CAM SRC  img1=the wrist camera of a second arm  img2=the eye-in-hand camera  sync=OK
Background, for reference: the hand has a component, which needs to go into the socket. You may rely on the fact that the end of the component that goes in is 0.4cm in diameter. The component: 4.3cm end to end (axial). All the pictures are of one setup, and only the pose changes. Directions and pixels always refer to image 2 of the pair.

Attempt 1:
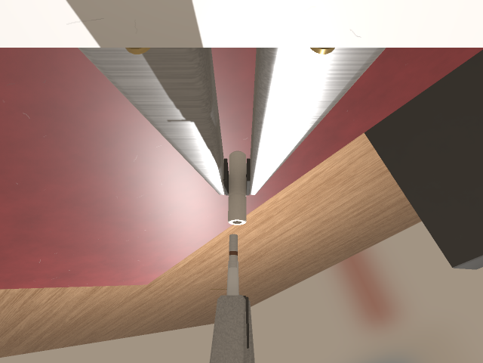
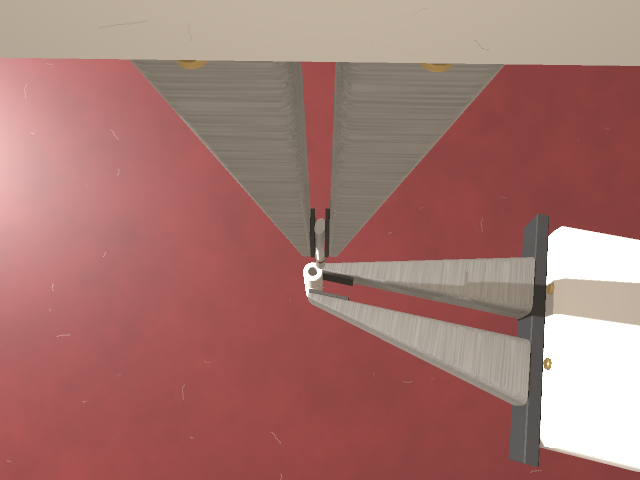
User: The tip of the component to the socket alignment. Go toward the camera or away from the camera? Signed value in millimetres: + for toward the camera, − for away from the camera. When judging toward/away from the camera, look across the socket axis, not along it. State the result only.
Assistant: 1

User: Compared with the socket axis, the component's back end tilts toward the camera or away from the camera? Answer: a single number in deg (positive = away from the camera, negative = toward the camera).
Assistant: 0

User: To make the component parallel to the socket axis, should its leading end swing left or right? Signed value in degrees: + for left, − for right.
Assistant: 0

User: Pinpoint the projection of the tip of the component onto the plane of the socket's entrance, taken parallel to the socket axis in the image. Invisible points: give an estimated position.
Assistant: (320, 269)

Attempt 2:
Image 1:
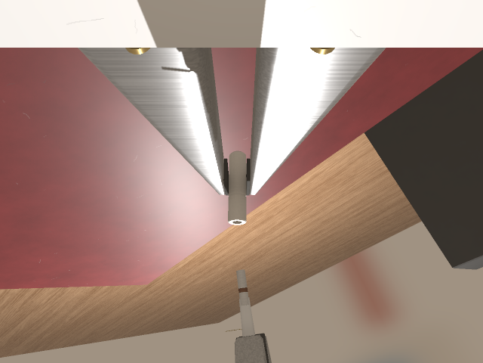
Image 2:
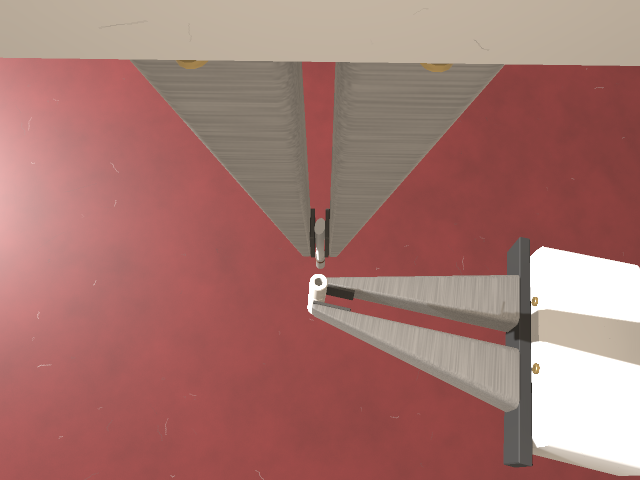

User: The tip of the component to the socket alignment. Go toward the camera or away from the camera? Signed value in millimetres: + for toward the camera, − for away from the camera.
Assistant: -2

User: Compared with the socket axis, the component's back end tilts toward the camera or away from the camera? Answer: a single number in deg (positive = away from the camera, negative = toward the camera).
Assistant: -7

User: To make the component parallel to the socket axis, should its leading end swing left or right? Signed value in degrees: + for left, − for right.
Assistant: 3

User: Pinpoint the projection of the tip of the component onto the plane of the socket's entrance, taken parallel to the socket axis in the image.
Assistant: (317, 284)

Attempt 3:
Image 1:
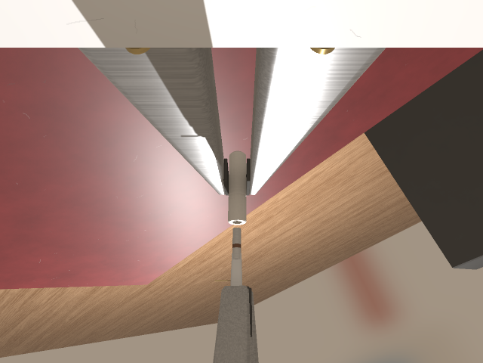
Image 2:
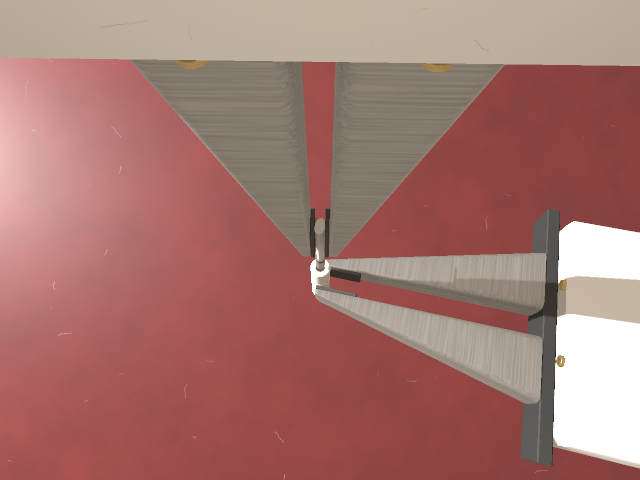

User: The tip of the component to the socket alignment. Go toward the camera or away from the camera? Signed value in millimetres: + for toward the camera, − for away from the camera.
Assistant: 0

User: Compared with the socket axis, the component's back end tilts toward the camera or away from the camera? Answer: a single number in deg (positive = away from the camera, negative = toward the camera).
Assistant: 0

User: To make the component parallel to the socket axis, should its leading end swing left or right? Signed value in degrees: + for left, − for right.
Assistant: 0

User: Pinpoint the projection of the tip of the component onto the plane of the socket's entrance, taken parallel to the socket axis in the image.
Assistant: (320, 266)

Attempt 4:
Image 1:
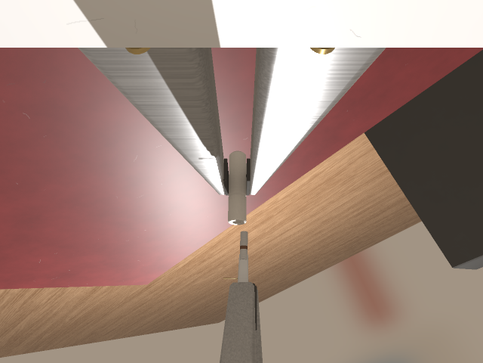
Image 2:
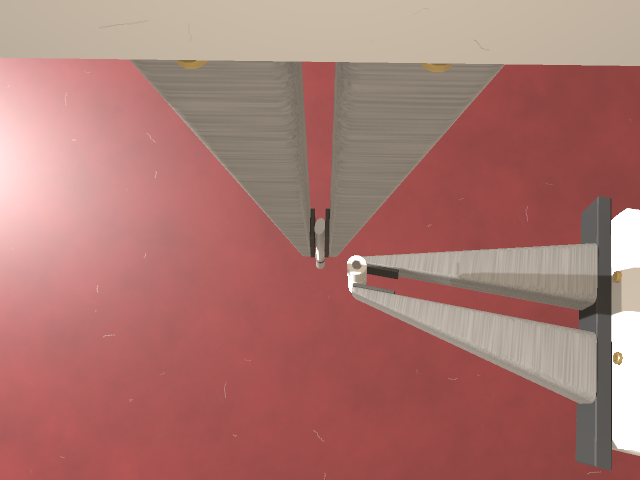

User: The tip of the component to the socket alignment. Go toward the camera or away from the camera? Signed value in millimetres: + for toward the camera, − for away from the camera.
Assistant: 2

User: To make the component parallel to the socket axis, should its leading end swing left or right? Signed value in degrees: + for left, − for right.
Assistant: -5

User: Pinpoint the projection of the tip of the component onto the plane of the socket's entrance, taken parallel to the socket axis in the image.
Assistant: (320, 265)

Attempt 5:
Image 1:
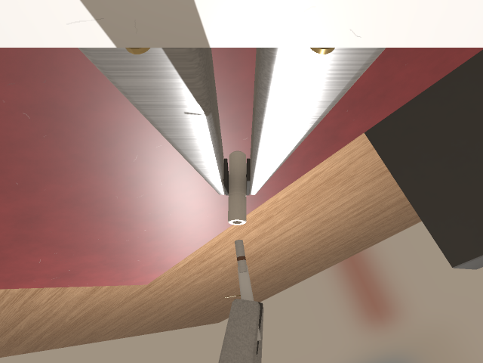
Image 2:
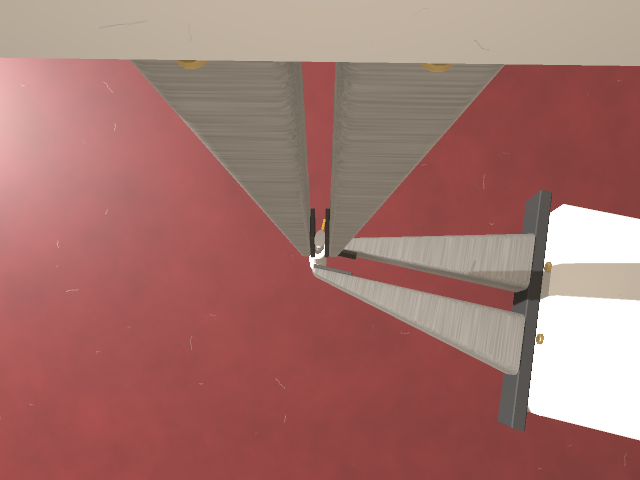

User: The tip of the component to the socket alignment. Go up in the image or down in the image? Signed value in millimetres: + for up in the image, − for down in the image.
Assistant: 1

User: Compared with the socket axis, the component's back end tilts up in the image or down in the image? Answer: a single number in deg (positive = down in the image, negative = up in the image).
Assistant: 9

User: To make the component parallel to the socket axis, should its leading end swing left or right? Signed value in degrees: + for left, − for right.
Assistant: 0

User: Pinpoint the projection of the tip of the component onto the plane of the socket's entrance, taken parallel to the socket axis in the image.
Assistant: (319, 251)

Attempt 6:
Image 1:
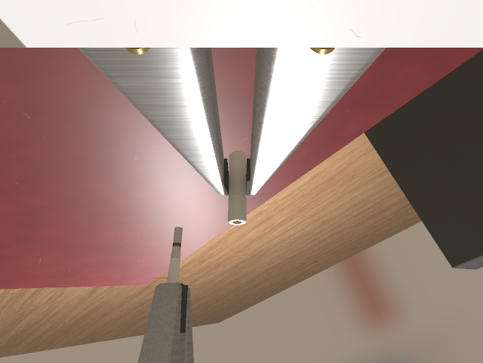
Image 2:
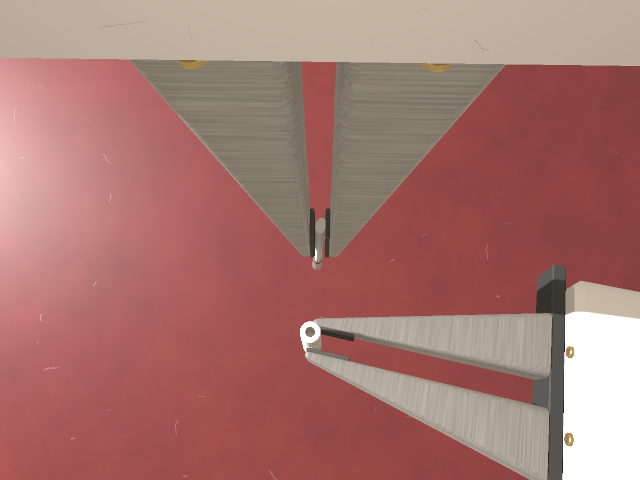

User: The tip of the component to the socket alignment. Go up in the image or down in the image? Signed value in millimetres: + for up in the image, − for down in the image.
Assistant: -29

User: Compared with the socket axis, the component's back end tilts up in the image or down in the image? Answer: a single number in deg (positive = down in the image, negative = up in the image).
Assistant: 0

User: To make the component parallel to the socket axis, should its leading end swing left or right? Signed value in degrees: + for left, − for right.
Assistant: -2

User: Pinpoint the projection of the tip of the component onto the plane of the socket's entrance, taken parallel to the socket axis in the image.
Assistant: (316, 266)
